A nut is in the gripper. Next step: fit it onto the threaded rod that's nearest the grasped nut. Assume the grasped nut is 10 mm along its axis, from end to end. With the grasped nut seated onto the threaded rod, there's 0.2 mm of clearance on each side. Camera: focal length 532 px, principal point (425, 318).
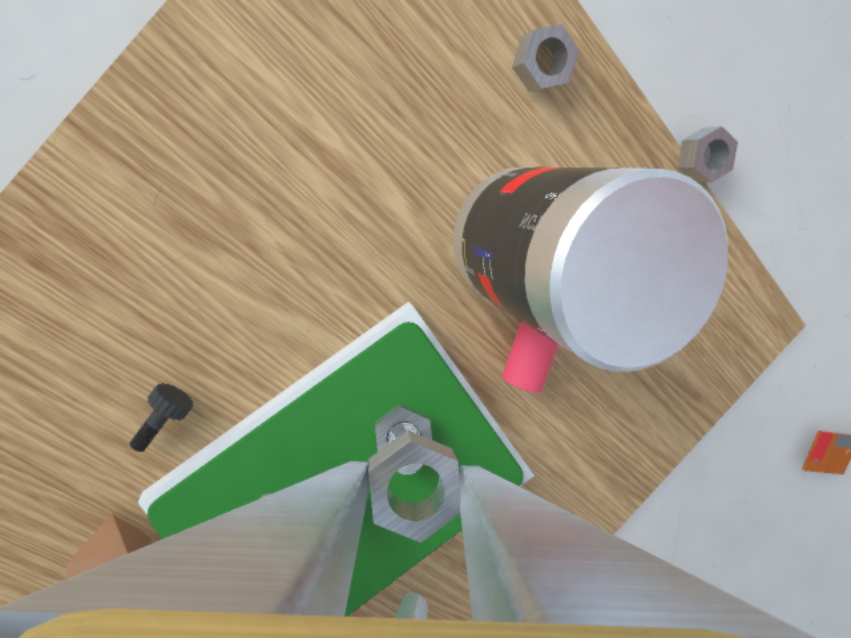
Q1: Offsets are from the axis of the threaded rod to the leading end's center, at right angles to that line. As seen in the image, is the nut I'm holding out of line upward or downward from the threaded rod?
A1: upward
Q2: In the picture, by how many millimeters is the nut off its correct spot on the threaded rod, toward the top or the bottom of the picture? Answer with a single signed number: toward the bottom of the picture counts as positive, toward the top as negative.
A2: -5 mm
